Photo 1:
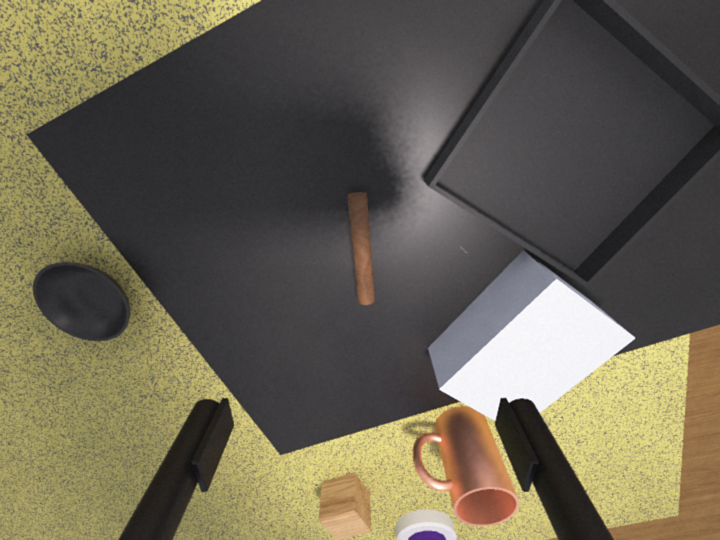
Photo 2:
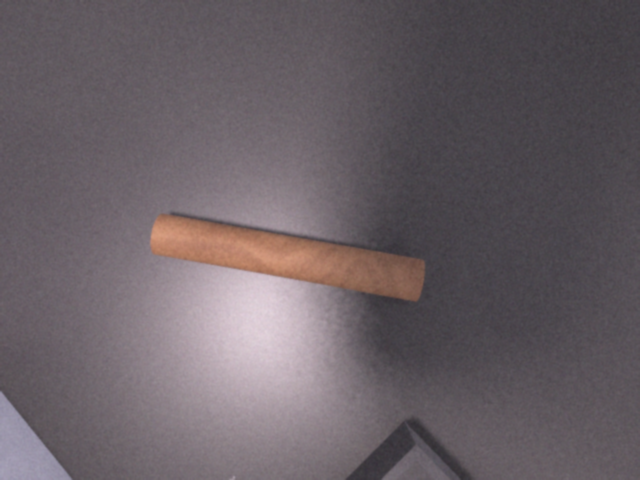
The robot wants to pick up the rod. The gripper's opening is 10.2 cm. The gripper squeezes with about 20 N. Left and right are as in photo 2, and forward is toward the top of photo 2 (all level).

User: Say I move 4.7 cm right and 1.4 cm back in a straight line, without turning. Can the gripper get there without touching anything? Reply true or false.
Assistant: true
